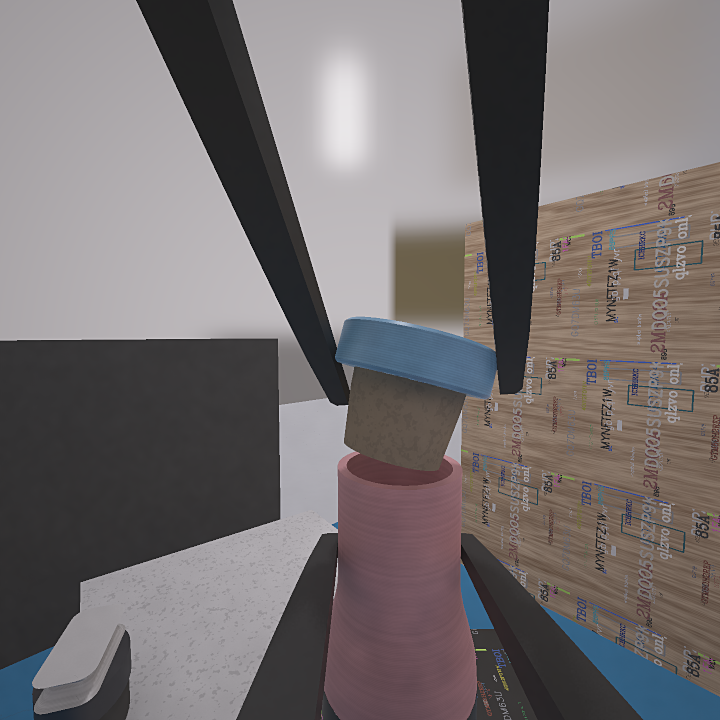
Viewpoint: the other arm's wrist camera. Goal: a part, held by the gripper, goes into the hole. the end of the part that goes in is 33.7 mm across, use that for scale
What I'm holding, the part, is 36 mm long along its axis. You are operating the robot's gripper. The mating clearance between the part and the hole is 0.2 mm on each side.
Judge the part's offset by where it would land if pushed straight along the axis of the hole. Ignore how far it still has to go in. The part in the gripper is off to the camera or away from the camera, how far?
To the camera, 9.2 mm.
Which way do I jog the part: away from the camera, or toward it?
away
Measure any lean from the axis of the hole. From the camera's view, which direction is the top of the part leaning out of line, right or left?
Right
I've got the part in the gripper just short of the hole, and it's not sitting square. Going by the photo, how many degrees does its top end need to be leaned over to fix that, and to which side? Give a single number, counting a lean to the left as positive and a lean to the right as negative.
14°
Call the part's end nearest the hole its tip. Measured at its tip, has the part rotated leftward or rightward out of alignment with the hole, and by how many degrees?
Leftward, 14°
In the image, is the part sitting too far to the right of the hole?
No
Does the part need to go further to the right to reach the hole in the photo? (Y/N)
Y
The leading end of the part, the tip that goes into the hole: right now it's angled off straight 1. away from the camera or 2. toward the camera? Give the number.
2
